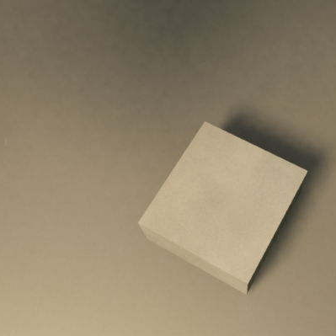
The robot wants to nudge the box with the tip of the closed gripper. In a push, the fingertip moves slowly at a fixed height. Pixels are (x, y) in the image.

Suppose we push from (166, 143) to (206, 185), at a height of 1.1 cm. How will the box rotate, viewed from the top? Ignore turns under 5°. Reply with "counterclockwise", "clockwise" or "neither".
neither
